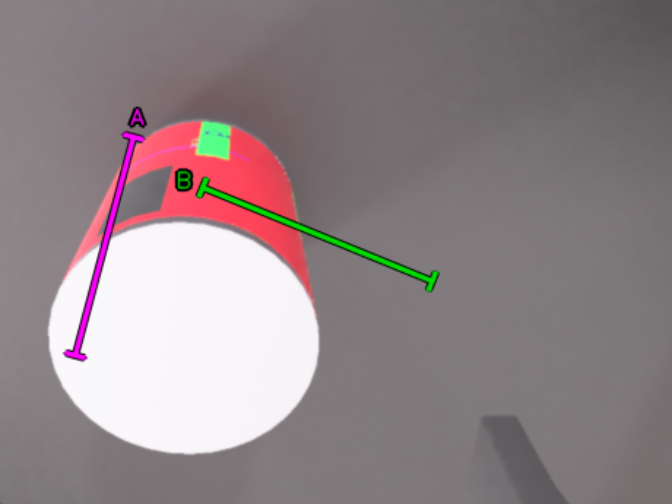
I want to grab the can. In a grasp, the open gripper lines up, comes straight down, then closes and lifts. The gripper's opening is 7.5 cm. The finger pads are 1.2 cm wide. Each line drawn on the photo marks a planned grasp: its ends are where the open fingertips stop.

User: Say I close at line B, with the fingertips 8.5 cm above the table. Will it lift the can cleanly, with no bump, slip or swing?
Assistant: No
